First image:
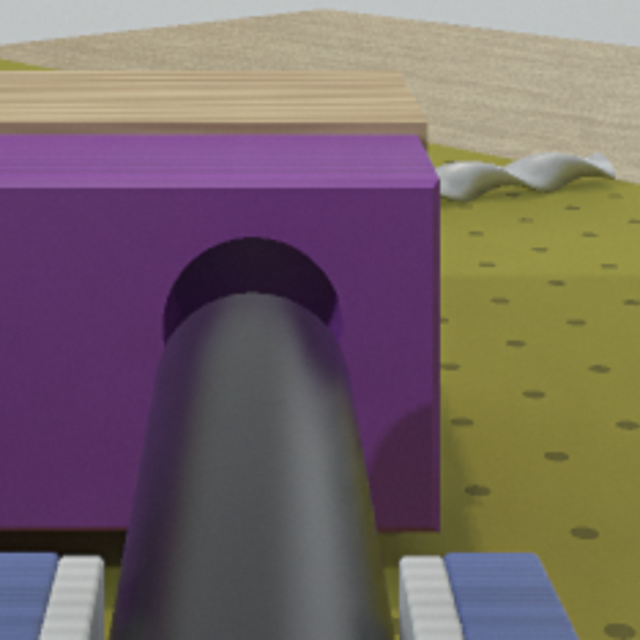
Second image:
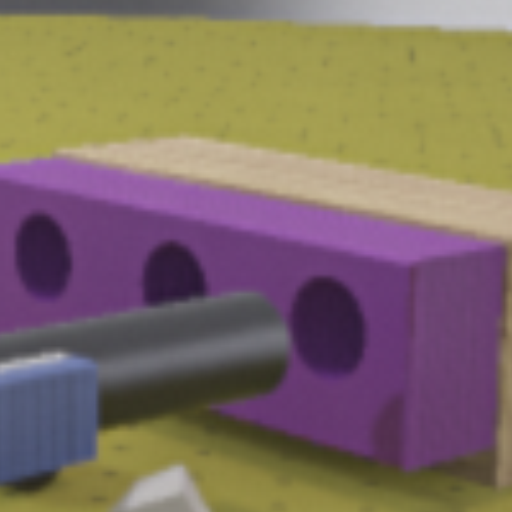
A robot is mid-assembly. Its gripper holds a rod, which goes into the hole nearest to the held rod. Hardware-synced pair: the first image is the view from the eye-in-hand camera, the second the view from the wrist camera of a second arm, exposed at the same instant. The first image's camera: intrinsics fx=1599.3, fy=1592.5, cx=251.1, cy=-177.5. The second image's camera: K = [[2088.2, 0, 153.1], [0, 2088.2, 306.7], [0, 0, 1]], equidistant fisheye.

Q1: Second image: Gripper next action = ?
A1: It's lined up and straight, so push it straight in.
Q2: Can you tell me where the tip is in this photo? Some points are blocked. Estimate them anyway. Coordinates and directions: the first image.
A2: (252, 391)
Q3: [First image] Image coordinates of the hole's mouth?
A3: (252, 327)
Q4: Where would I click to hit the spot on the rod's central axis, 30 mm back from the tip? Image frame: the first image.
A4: (252, 559)
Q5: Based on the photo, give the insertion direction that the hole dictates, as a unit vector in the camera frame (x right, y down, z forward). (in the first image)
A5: [0.00, 0.00, 1.00]
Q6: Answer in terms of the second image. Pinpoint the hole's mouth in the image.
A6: (327, 328)
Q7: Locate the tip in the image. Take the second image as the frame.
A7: (252, 344)
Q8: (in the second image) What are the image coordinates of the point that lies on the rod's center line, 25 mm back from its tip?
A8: (127, 368)
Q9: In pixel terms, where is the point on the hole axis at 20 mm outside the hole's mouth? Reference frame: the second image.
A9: (235, 346)
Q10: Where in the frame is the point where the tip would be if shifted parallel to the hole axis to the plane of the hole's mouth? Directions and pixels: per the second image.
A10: (327, 329)
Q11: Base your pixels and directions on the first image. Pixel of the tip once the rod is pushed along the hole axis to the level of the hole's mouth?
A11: (252, 328)
